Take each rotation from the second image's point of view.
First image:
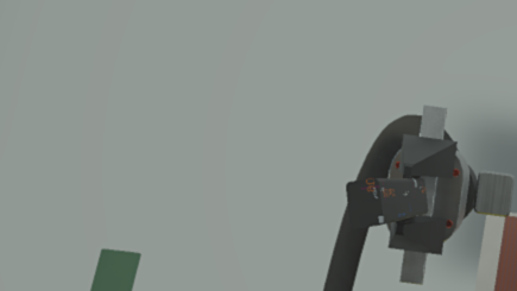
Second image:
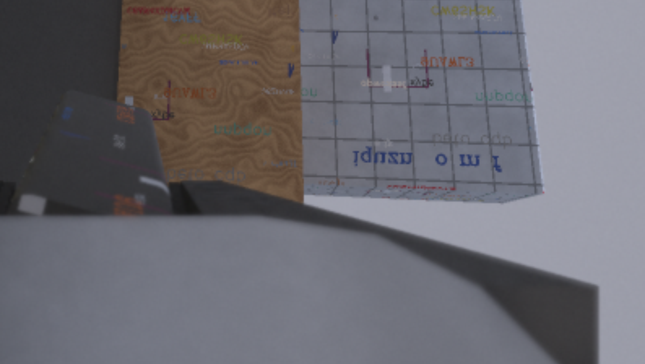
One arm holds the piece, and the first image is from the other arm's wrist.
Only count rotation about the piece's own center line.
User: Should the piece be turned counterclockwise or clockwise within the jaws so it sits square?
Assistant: counterclockwise
